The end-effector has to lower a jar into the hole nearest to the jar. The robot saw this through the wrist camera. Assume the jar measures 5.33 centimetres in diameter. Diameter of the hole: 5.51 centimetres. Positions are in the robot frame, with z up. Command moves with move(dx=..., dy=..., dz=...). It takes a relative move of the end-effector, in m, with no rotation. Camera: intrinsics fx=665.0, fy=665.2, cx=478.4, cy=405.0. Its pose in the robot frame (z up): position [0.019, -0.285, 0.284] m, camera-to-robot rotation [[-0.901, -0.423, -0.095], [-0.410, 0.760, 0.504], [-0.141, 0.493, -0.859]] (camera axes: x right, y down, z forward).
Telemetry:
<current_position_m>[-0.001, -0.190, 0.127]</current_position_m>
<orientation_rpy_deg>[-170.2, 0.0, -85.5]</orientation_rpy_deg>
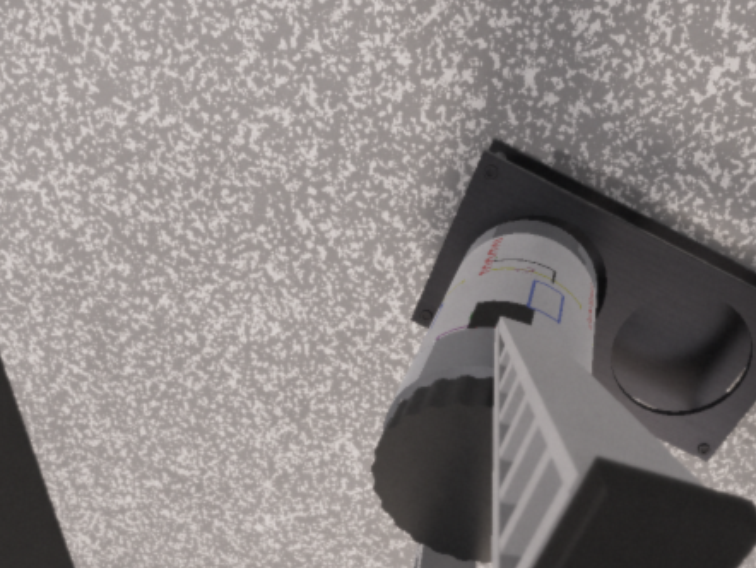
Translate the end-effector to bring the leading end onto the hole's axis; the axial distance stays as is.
move(dx=-0.003, dy=0.000, dz=0.000)
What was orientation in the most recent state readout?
[-170.2, 0.0, -85.5]
